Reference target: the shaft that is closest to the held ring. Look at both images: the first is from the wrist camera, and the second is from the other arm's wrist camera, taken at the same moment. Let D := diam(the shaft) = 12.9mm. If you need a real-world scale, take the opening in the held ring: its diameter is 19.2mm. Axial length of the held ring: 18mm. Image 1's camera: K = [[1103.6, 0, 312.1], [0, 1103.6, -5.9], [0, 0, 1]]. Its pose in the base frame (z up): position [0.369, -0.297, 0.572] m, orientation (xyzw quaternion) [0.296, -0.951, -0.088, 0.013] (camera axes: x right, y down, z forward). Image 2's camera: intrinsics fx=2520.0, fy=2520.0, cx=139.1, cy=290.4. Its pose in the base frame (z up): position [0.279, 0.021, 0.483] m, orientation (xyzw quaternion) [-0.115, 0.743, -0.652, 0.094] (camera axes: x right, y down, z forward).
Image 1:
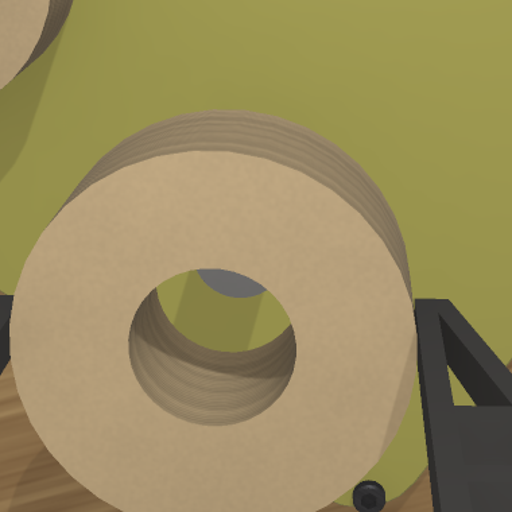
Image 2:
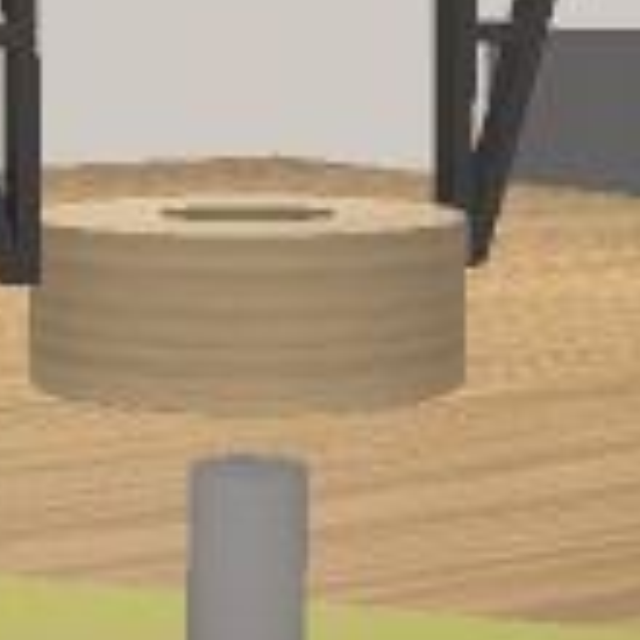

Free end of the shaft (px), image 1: x=239, y=254
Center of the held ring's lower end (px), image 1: x=229, y=282
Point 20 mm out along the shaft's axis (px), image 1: x=223, y=321
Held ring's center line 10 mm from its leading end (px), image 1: x=220, y=317
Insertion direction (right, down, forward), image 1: [0.03, -0.17, 0.98]
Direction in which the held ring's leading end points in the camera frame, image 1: [0.04, -0.16, 0.99]
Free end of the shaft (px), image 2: x=248, y=466
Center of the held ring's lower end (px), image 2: x=246, y=379
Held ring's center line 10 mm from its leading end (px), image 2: x=246, y=286
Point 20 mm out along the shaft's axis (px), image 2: x=251, y=282
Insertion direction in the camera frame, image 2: [-0.01, 0.99, 0.13]
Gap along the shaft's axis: 9.5 mm
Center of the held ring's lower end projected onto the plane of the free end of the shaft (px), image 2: x=245, y=466
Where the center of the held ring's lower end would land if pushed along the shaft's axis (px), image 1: x=236, y=253

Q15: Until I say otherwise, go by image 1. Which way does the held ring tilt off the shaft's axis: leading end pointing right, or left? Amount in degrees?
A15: 1° right

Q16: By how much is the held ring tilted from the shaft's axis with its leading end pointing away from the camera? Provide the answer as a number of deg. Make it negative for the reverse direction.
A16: 1

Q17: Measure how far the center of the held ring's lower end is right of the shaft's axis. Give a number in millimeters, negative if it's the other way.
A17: -0.4

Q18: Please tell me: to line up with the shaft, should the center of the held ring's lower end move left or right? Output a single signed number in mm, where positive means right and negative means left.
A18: 0.4
